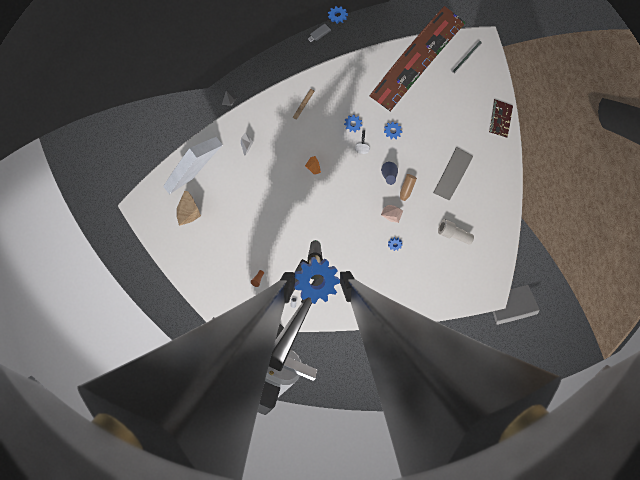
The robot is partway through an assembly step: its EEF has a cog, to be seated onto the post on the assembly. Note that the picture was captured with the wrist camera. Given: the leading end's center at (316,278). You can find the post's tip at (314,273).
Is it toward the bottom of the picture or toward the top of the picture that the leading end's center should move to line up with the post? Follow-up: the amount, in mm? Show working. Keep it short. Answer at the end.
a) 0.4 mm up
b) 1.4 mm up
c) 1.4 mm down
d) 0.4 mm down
Leading end at (316,278), post at (314,273)
Gap along the axis ≈ 9.1 mm
Pushed straight on, it lands at (316,275)
Its miss has a component of 2.1 px toward the bottom of the picture
Scale that way ≈ 1.53 px/mm
Offset = 2.1 / 1.53 = 1.4 mm
=> b
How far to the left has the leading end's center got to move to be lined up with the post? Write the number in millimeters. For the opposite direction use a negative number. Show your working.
Leading end at (316,278), post at (314,273)
Gap along the axis ≈ 9.1 mm
Pushed straight on, it lands at (316,275)
Its miss has a component of 1.4 px to the right
Scale that way ≈ 1.58 px/mm
Offset = 1.4 / 1.58 = 0.9 mm
=> +0.9
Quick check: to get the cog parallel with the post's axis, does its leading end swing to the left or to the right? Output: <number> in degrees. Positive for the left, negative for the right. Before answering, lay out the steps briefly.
Leading end at (316,278)
10 mm back along its center line: (318,283)
If it were straight, that would be at (316,283)
The difference has a component of 2.1 px to the right
At about 1.81 px/mm, that's 2.1 / 1.81 = 1.2 mm
Its back end leans asin(1.2 / 10) = 7° that way, so its leading end points to the left
=> -7
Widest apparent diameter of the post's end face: 14 px
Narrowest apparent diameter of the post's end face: 13 px
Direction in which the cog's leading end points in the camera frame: [-0.13, -0.10, 0.99]
